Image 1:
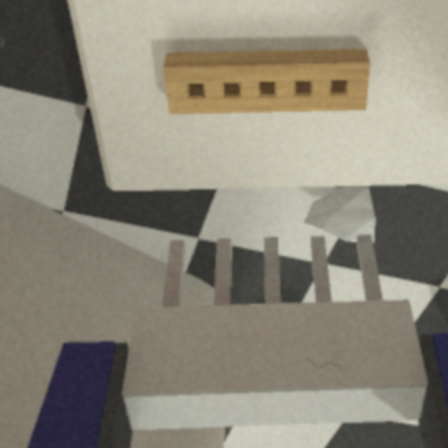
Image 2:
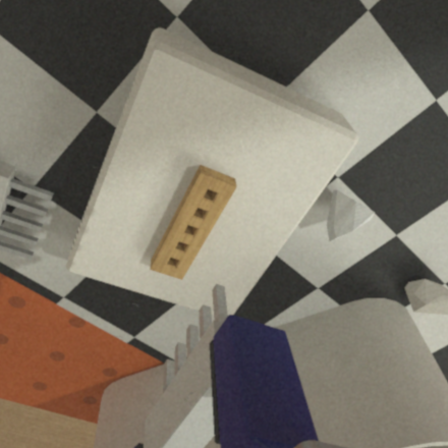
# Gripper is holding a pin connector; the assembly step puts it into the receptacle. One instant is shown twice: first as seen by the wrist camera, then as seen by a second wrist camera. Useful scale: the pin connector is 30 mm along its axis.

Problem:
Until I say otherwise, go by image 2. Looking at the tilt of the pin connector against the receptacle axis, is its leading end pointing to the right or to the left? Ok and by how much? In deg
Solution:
0°
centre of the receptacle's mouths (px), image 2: (190, 231)
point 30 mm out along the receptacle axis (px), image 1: (269, 183)
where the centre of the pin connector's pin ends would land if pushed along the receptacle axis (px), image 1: (268, 89)
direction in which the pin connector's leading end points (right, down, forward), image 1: [-0.03, -0.58, 0.81]
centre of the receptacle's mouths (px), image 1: (267, 89)
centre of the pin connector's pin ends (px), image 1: (271, 241)
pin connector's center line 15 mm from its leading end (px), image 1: (273, 316)
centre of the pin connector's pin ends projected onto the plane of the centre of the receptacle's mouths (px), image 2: (190, 230)
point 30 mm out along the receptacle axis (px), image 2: (191, 291)
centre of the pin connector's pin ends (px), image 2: (192, 328)
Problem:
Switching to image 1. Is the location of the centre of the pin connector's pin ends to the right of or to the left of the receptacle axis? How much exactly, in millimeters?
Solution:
0 mm
